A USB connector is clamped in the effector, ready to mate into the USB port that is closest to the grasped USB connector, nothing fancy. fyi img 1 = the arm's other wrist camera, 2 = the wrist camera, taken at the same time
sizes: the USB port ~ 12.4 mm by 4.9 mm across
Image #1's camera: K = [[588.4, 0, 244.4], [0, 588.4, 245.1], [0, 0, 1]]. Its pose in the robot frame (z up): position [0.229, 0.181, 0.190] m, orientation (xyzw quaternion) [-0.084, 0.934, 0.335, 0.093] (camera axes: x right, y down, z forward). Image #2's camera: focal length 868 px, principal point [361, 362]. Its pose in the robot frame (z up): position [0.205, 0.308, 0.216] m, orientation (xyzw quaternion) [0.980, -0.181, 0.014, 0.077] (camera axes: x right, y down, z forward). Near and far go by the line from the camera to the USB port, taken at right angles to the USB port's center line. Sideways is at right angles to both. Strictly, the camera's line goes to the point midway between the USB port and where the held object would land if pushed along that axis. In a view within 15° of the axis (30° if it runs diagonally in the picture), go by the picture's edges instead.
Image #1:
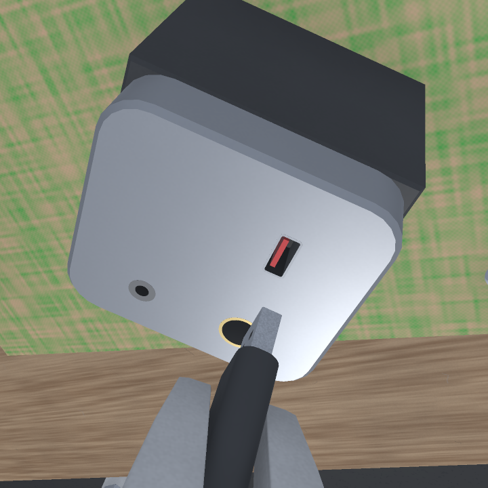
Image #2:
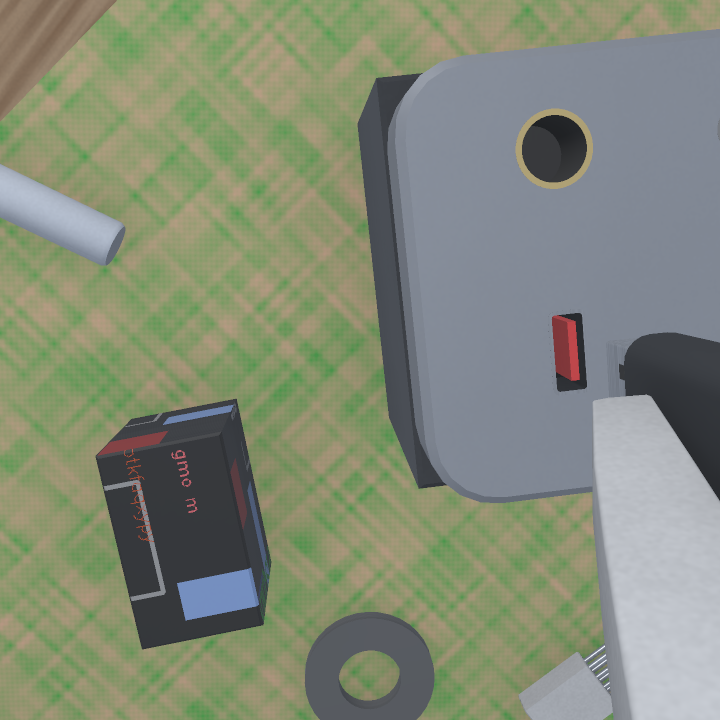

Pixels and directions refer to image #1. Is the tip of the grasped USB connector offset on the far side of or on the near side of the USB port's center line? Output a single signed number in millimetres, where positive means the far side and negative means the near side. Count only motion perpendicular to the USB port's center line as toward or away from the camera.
-0.9

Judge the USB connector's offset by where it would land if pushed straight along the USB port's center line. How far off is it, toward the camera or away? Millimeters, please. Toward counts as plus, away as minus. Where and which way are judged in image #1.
+0.9 mm

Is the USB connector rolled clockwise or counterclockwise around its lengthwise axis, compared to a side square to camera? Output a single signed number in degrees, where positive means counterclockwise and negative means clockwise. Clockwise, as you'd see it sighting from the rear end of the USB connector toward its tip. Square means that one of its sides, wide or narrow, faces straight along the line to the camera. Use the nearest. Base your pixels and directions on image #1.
-10.7

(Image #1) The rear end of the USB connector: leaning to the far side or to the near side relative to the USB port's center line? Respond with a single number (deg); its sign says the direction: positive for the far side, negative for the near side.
1.1
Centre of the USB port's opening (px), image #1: [281, 257]
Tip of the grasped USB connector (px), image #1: [262, 326]
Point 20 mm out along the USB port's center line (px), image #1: [265, 313]
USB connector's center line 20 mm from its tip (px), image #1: [239, 403]
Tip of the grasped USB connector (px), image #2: [624, 384]
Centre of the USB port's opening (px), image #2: [569, 352]
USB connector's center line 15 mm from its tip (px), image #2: [670, 403]
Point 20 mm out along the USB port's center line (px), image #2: [612, 372]
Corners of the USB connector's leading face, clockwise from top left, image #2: [605, 340], [638, 337], [643, 426], [610, 430]
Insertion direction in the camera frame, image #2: [-0.06, -0.15, 0.99]
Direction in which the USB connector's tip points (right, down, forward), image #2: [-0.05, -0.13, 0.99]
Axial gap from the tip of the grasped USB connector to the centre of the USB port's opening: 24.7 mm
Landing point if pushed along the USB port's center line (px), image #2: [569, 357]
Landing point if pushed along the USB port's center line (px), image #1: [283, 254]

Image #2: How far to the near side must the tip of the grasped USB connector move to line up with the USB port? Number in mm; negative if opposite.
0.4
